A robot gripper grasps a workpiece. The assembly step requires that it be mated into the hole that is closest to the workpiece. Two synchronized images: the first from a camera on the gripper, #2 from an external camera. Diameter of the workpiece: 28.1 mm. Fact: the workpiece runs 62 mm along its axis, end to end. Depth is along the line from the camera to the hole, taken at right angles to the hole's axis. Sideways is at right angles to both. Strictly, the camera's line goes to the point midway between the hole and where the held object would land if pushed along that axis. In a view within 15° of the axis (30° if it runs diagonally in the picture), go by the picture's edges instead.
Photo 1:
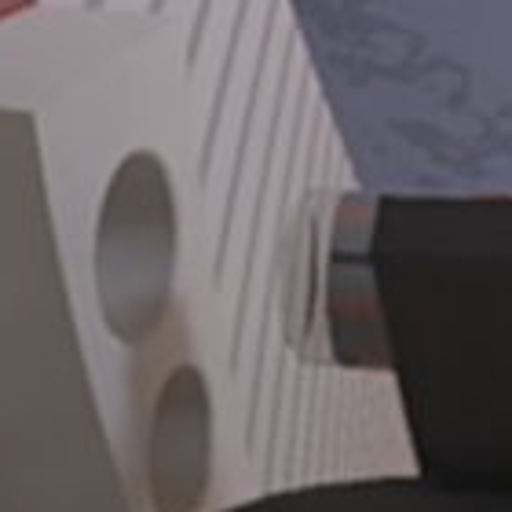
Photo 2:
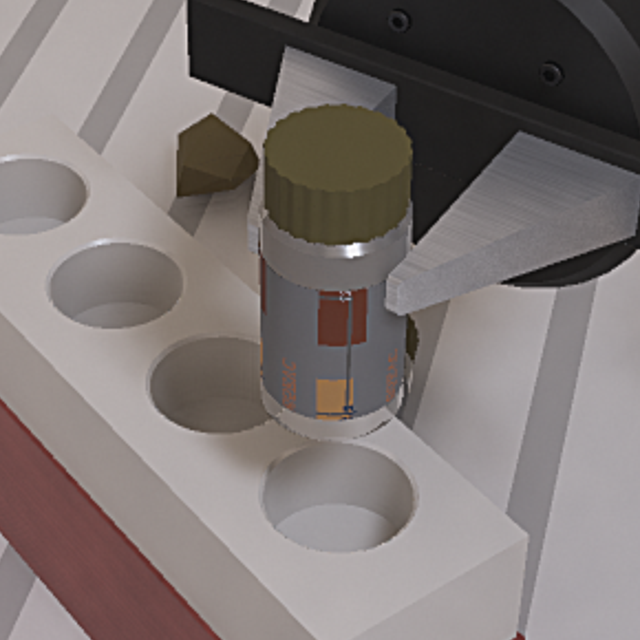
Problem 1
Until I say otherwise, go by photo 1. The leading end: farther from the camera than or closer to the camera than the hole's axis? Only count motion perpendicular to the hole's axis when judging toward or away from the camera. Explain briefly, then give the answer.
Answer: Photo 1: leading end at (299, 275), hole at (142, 249)
Photo 2: leading end at (331, 398), hole at (338, 493)
Let g be the gap along the axis, d the offset away from photo 1's camera, and s the offset downward in photo 1
s ≈ 1.3 mm
In photo 1 it looks 24.3 mm out along the axis: 0.91 g + 0.42 d = 24.3
In photo 2 it looks -2.0 mm across the axis (right is positive): -0.99 d - 0.13 s = -2.0
Solving: g = 25.8 mm, d = 1.8 mm
Answer: farther
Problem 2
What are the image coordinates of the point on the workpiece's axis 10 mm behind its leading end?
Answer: (363, 280)
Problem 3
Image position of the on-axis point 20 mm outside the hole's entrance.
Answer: (260, 263)
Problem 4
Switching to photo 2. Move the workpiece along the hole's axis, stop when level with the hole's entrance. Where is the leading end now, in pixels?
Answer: (329, 489)
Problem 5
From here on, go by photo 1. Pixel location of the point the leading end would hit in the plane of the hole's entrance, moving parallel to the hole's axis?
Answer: (146, 257)
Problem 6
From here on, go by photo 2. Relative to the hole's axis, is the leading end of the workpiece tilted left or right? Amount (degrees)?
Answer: 0 degrees
